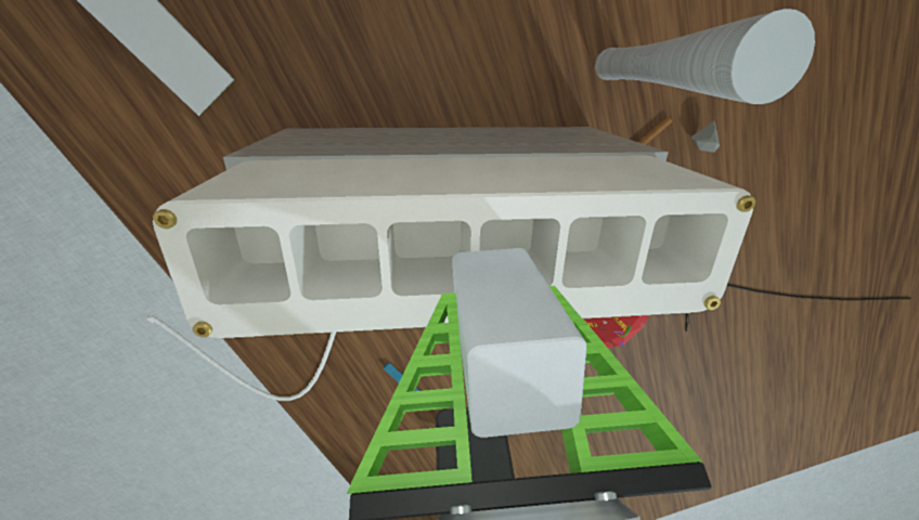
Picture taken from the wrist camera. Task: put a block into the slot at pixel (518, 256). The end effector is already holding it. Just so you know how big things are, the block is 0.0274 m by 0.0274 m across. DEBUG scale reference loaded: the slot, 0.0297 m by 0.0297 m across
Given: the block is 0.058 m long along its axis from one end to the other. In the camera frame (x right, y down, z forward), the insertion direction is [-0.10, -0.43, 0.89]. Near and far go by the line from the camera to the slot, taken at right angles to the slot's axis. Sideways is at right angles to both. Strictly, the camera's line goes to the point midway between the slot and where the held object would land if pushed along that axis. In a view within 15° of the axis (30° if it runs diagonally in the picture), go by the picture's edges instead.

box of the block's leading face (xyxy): [453, 248, 525, 317]
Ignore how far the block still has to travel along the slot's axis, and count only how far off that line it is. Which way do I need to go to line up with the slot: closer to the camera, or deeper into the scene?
Closer to the camera.
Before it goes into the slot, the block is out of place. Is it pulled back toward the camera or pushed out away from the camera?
Pushed out
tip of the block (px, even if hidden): [490, 283]
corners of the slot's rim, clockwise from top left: [480, 219], [562, 217], [552, 289], [477, 292]
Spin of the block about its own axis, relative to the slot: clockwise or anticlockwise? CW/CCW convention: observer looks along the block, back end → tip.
anticlockwise
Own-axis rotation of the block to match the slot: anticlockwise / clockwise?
clockwise
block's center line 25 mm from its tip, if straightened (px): [504, 322]
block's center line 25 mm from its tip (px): [502, 318]
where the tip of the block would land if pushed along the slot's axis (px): [489, 280]
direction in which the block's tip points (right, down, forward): [-0.08, -0.38, 0.92]
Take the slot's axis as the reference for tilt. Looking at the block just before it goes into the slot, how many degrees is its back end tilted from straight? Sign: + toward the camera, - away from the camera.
+4°
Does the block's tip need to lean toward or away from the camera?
It needs to lean toward the camera.
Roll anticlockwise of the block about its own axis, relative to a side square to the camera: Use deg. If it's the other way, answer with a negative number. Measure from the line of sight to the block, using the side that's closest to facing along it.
-16
